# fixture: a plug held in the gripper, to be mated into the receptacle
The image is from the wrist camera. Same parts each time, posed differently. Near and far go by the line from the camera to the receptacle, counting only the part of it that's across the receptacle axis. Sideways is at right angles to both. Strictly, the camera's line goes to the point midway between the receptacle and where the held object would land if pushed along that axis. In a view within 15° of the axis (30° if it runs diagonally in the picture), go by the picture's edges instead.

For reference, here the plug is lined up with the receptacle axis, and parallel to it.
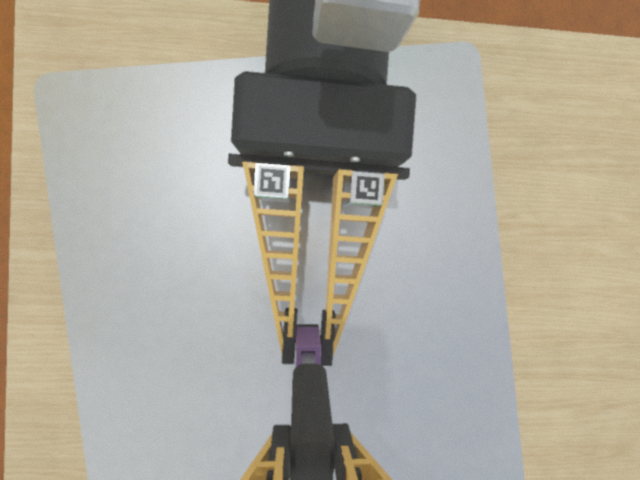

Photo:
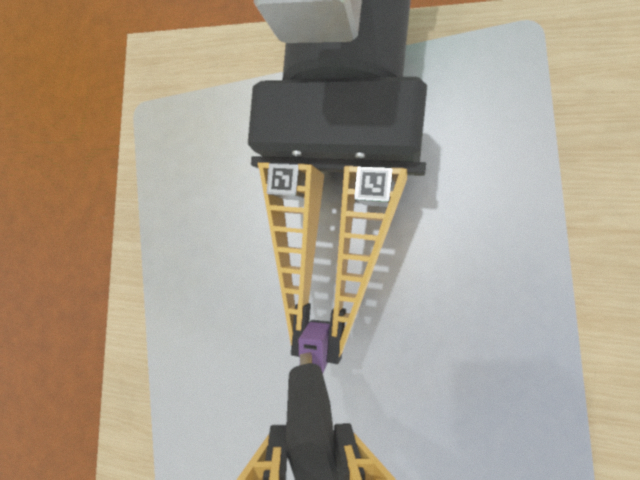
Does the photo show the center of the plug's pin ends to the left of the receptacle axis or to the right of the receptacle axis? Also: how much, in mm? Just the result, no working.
1 mm right
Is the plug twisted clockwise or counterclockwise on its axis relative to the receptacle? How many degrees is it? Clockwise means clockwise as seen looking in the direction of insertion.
11.3° counterclockwise
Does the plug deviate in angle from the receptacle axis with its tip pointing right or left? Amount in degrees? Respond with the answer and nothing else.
17.6° left
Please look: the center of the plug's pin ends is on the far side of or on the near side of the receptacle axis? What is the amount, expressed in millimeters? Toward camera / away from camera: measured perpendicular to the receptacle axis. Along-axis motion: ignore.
1 mm to the far side
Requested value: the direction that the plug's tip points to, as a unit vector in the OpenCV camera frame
[-0.06, -0.27, 0.96]

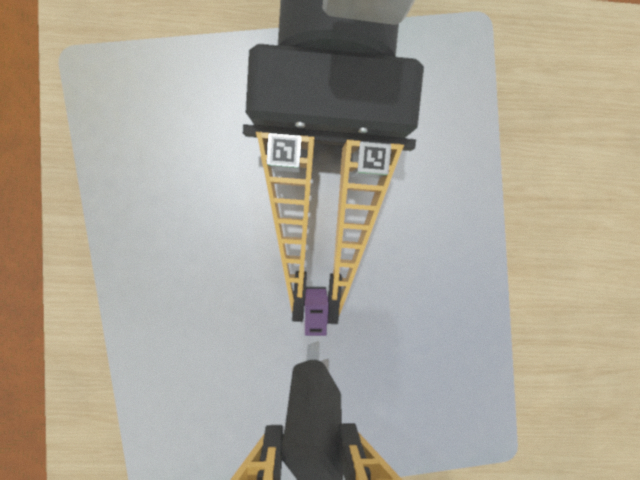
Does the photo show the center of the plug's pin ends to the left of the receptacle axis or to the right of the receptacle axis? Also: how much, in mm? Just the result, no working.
1 mm right
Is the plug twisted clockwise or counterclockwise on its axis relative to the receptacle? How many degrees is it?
25.9° counterclockwise
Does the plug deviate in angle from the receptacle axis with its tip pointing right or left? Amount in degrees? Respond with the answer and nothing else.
3.2° right
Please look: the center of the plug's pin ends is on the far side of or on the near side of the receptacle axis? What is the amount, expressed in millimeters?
4 mm to the far side
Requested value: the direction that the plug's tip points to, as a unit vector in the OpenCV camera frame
[0.03, -0.43, 0.90]

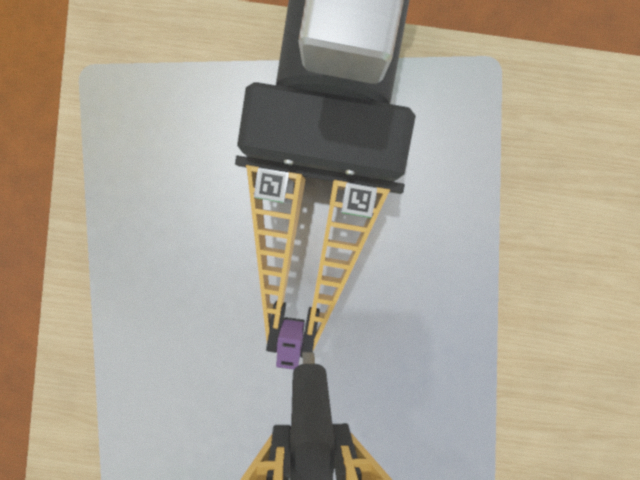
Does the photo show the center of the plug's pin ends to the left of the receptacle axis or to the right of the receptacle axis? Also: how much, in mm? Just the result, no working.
12 mm right
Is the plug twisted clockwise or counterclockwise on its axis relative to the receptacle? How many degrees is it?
4.3° counterclockwise
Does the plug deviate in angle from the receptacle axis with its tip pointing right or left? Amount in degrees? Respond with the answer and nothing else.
6.4° left
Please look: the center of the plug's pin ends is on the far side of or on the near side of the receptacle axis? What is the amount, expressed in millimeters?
9 mm to the near side
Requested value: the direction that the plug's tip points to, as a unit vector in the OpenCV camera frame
[-0.06, -0.27, 0.96]

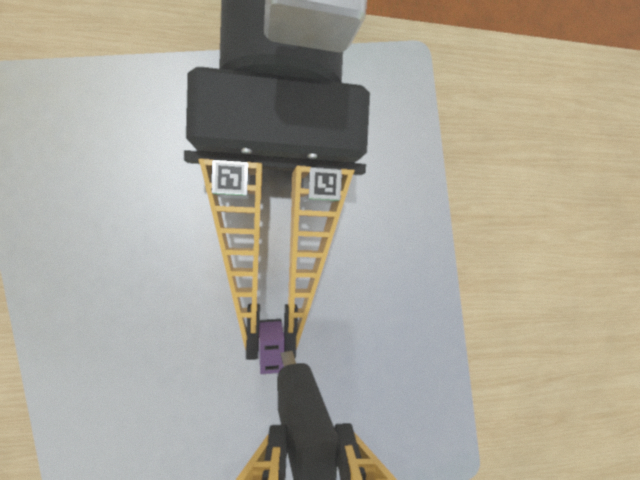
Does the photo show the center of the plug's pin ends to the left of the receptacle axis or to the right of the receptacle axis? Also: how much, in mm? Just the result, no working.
7 mm right
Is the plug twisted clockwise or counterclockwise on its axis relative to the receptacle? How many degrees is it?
0.0°
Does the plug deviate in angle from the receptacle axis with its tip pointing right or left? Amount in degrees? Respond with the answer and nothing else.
7.1° left
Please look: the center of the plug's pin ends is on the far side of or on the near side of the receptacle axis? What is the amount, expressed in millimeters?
1 mm to the near side
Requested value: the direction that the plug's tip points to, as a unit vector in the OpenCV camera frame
[-0.28, -0.30, 0.91]

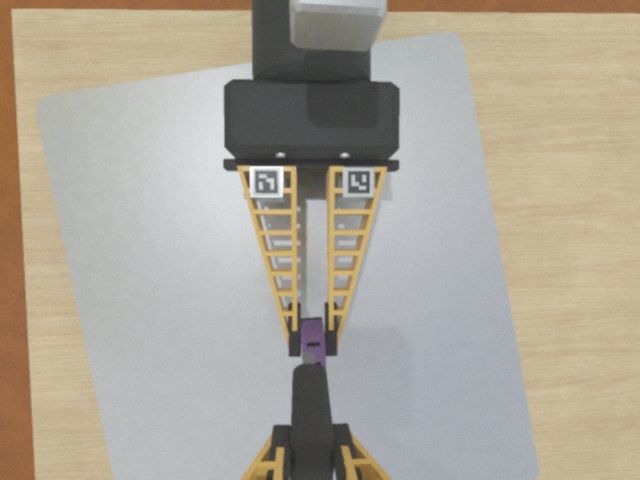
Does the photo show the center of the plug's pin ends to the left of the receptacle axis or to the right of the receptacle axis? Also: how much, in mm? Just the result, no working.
3 mm left
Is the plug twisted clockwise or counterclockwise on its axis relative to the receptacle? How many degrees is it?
4.2° clockwise
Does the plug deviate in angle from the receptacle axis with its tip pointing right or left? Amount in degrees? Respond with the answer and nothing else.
0.0°
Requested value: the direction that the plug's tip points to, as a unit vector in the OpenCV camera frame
[-0.06, -0.27, 0.96]

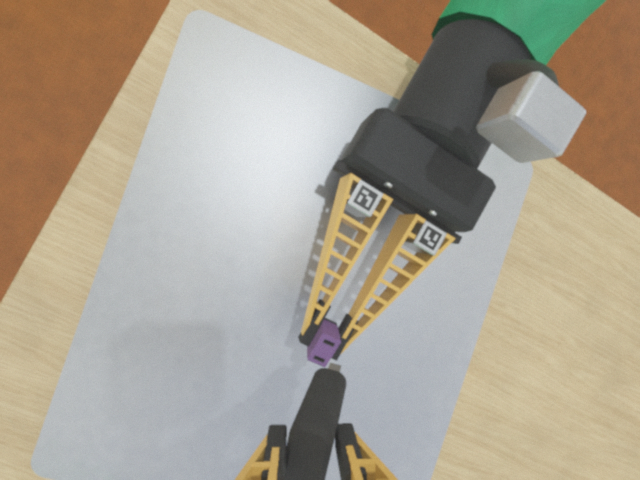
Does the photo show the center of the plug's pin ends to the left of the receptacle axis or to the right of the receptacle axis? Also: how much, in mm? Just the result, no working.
4 mm right
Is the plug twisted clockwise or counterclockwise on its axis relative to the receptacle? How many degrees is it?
18.5° counterclockwise
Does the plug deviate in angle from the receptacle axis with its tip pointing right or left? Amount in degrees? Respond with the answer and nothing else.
14.0° right
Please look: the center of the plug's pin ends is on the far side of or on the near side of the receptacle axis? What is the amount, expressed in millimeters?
5 mm to the near side
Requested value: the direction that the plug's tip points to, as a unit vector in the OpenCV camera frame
[0.20, -0.13, 0.97]

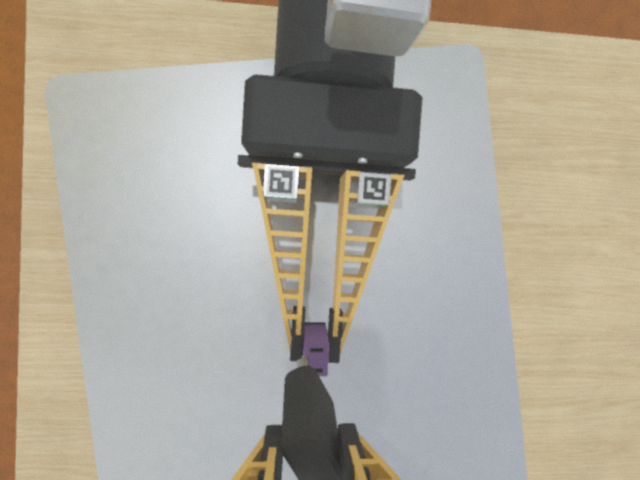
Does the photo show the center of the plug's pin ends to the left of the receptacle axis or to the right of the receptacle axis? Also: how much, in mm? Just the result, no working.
5 mm left
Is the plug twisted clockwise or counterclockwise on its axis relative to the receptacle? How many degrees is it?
27.4° counterclockwise
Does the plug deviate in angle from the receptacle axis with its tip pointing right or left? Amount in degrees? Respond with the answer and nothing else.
0.7° left
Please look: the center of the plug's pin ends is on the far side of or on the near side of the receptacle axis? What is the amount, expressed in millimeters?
2 mm to the far side
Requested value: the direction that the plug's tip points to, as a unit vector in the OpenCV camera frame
[-0.07, -0.22, 0.97]
